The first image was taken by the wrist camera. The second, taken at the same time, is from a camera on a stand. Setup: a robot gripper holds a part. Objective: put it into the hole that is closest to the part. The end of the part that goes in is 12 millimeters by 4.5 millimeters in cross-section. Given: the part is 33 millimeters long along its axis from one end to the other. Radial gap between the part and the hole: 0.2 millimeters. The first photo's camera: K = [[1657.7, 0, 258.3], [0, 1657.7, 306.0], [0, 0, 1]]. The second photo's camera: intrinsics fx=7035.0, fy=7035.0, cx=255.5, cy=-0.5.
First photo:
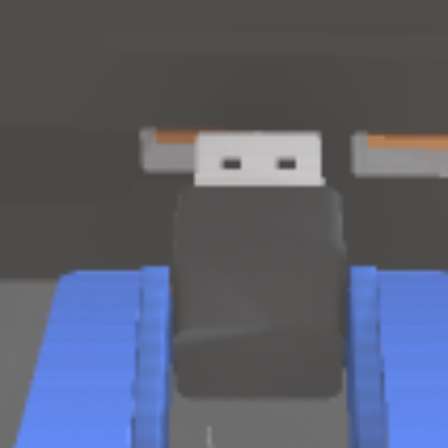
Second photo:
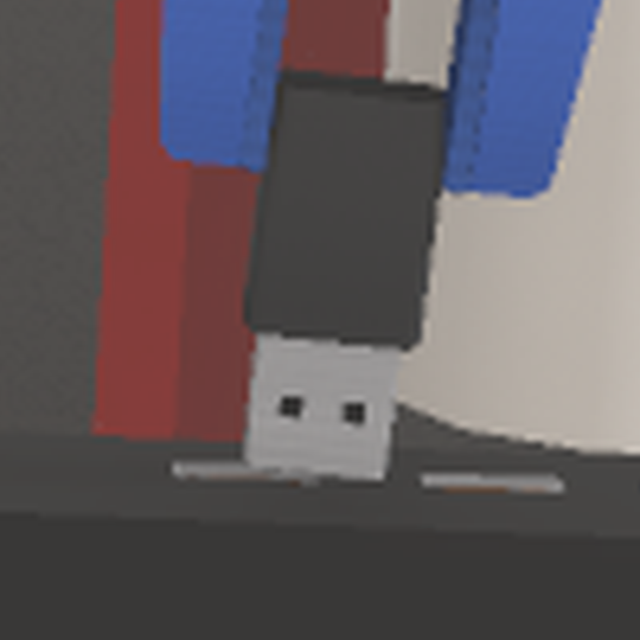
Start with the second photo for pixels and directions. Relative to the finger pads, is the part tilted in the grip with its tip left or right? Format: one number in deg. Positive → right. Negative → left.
0.0
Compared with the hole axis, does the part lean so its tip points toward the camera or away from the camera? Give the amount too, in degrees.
Away, 1.2 deg
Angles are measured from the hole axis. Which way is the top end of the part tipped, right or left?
It's tipped right.
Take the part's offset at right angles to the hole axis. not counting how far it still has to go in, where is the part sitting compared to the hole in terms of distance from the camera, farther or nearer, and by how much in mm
farther, 1 mm
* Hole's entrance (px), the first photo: (202, 150)
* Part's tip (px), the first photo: (258, 151)
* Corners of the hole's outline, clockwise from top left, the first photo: (139, 128), (264, 130), (265, 173), (142, 170)
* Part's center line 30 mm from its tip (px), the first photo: (258, 338)
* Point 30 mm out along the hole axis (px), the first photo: (170, 328)
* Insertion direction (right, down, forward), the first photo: [0.07, -0.58, 0.81]
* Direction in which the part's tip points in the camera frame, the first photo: [0.00, -0.60, 0.80]
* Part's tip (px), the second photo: (312, 467)
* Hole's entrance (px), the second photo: (246, 472)
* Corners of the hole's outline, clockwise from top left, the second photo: (172, 462), (317, 468), (320, 482), (174, 477)
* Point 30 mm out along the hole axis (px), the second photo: (266, 126)
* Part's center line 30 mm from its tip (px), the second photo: (357, 125)
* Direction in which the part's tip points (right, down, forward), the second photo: [-0.12, 0.97, 0.20]
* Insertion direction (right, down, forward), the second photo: [-0.06, 0.98, 0.18]
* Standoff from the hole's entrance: 1 mm
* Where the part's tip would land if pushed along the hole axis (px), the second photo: (312, 474)
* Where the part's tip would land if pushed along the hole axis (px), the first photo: (259, 149)
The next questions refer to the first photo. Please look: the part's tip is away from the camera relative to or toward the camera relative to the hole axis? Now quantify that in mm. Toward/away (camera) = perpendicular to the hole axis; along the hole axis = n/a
Toward, 1 mm
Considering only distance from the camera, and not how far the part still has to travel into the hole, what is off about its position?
It is too close to the camera
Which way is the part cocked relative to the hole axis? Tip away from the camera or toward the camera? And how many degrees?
Toward, 0.9 deg
